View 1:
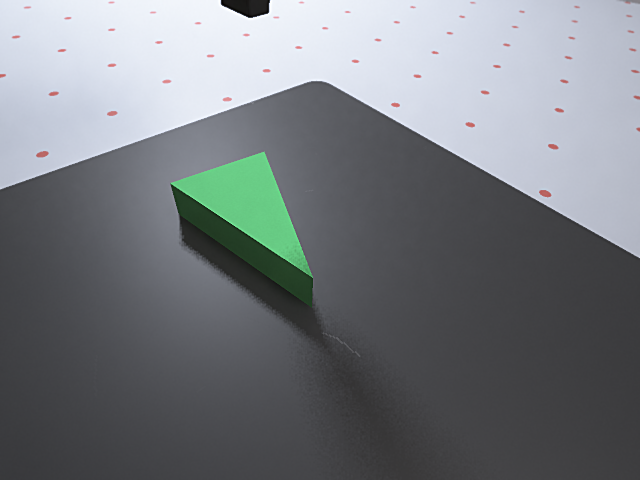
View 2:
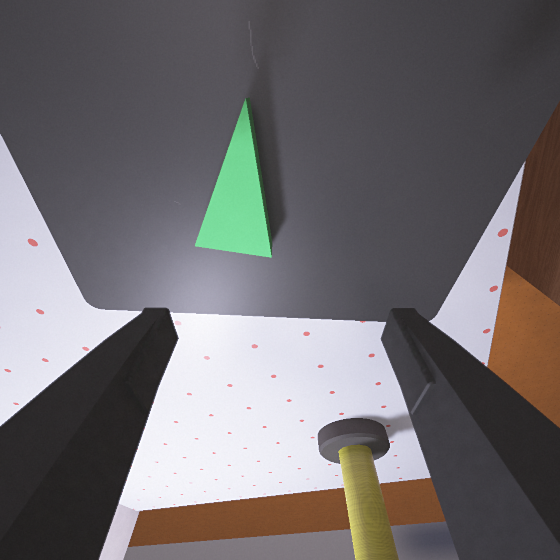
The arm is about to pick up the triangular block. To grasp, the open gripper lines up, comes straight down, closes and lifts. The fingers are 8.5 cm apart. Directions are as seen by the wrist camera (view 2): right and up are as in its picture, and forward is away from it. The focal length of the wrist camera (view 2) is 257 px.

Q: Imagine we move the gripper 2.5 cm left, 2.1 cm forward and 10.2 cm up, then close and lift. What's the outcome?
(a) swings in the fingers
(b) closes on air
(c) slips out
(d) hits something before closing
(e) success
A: e
